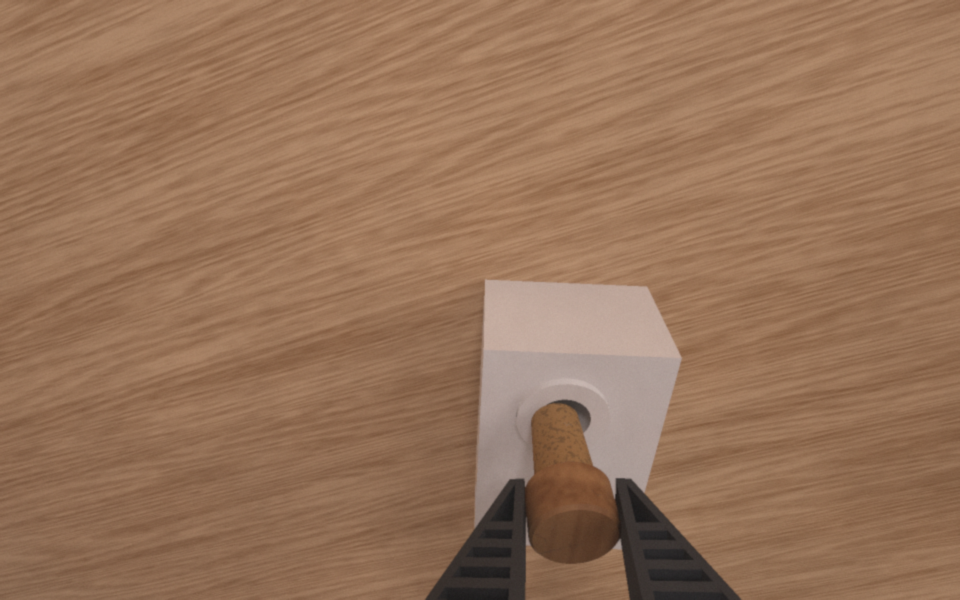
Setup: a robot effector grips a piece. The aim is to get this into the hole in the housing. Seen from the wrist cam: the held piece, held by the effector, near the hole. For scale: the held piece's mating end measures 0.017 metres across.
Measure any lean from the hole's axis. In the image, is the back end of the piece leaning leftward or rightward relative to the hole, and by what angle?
Rightward, 2°
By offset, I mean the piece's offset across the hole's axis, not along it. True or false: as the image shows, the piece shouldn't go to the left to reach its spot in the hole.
True
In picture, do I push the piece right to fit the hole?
Yes
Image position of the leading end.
[554, 421]
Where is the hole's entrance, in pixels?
[563, 420]
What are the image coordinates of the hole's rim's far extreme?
[566, 440]
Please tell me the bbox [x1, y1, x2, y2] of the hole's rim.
[535, 399, 590, 440]
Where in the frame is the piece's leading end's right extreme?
[578, 417]
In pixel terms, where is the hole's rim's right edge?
[590, 417]
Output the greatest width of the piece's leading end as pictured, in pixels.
48 px
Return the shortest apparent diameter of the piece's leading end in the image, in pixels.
34 px
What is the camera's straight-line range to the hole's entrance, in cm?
18.3 cm
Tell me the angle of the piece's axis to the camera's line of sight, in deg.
45 degrees
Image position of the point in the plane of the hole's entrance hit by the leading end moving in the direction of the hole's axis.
[554, 420]
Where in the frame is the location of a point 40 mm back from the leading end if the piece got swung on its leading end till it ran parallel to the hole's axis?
[570, 531]
